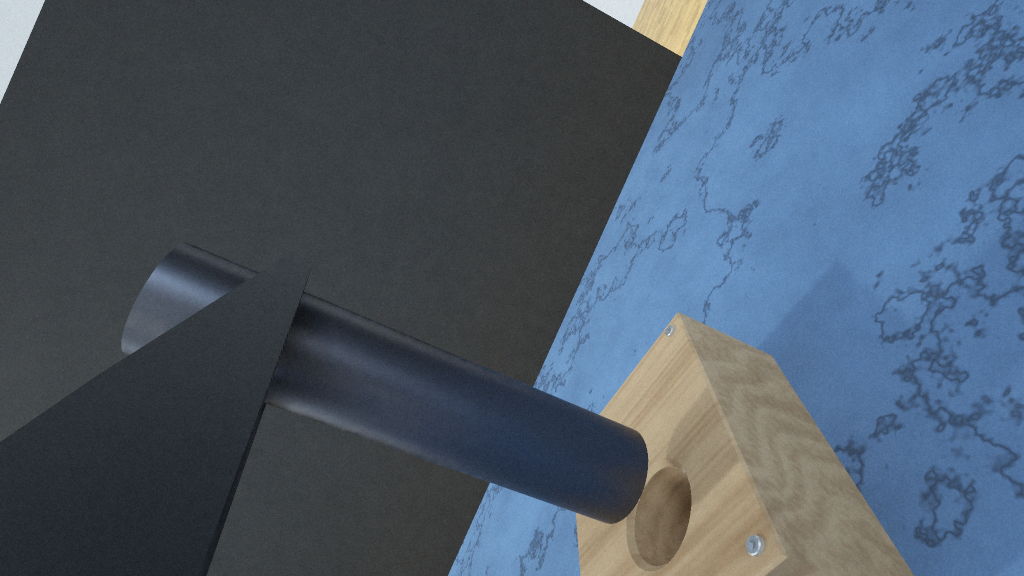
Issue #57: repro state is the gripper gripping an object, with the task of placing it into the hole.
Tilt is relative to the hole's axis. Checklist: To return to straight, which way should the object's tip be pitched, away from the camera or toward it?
The tip should be pitched 6° toward the camera.
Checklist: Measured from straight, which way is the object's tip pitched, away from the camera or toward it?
The tip is pitched 6° away from the camera.
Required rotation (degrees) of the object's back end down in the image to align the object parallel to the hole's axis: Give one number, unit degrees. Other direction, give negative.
0
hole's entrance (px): (656, 512)
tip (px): (617, 474)
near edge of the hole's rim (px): (684, 523)
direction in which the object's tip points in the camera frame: [0.87, 0.41, 0.27]
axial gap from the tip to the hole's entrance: 15.4 mm
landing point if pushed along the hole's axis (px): (664, 492)
